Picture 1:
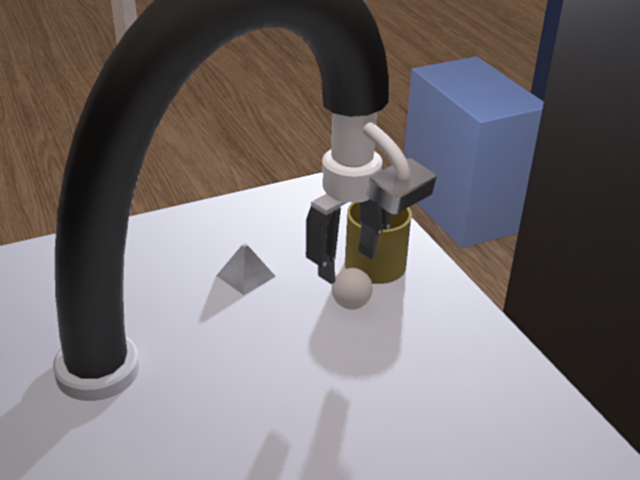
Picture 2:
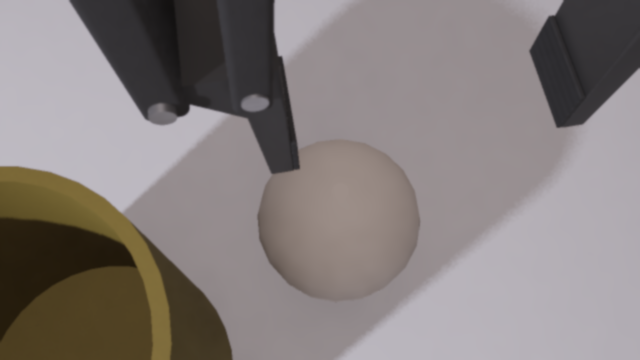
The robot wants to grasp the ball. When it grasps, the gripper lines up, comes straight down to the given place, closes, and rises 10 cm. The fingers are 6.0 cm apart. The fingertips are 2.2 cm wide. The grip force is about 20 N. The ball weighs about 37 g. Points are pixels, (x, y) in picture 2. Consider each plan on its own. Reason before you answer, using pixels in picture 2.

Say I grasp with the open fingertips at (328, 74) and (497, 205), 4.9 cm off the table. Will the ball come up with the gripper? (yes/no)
Way in: clear.
Between the pads: nothing. They close 0.5 cm short of it.
Answer: no

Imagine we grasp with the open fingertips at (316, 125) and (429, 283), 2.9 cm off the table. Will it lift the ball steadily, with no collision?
Way in: clear.
The fingers overlap it by 2.0 cm from their tips.
Width at the pads: 4.7 cm
Once gripped, the pads press on it about 10° from head-on.
Weight: about 37 g
Center of mass: (338, 219), 1.0 cm horizontally from the middle of where it's gripped
The pads can hold that.
Answer: Yes.
